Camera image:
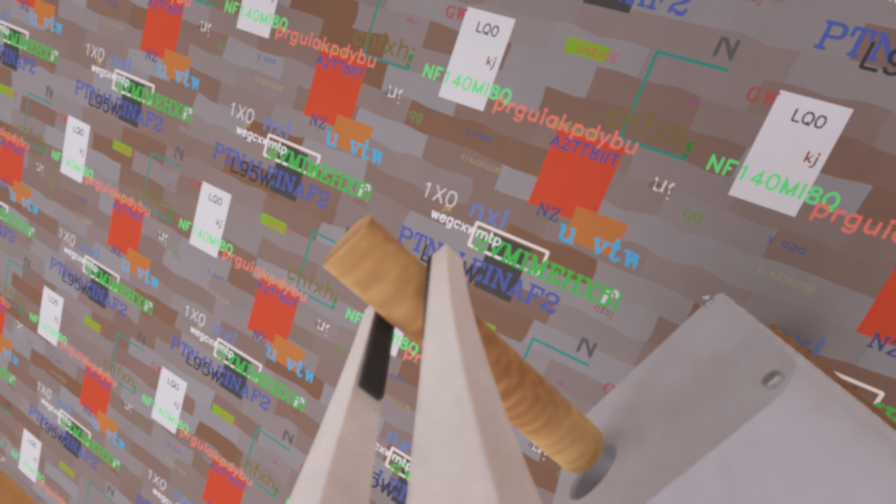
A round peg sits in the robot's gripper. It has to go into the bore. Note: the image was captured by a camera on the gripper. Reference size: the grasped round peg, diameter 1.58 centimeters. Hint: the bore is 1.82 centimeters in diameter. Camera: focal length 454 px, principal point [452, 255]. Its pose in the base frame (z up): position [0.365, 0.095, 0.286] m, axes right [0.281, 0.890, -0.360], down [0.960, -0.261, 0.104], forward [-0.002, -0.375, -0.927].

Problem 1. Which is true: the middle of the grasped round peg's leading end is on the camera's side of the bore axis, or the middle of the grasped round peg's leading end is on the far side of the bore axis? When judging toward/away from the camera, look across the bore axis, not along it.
far side

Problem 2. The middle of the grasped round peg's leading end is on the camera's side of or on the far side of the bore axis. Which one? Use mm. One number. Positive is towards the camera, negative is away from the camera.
-5.2

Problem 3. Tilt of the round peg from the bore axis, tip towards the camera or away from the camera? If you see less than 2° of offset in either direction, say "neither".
away

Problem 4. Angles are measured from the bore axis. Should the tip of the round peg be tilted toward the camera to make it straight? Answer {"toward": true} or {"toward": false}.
{"toward": true}

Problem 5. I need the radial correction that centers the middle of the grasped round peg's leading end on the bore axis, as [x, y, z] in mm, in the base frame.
[0.0, 0.0, 5.7]

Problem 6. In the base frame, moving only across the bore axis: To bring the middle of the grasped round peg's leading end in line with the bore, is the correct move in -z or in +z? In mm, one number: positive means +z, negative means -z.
5.7

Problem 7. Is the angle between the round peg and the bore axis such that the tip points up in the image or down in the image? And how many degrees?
up, 2°

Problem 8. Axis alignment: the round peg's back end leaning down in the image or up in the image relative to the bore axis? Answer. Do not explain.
down

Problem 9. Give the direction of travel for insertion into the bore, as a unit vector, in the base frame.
[0.83, 0.55, 0.00]

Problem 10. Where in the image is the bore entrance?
[593, 471]

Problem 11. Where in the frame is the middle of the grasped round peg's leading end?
[580, 447]

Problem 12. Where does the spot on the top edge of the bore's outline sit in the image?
[613, 447]

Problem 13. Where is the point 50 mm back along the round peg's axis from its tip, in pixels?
[471, 350]

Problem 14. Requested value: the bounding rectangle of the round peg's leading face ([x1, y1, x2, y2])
[558, 423, 603, 473]

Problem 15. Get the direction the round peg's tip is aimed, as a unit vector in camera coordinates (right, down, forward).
[0.67, 0.65, 0.36]

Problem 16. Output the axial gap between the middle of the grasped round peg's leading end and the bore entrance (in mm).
5.6 mm

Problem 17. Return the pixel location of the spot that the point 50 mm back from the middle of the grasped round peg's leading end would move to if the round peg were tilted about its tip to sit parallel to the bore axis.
[459, 332]

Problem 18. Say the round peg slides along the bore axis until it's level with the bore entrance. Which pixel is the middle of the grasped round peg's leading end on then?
[594, 461]
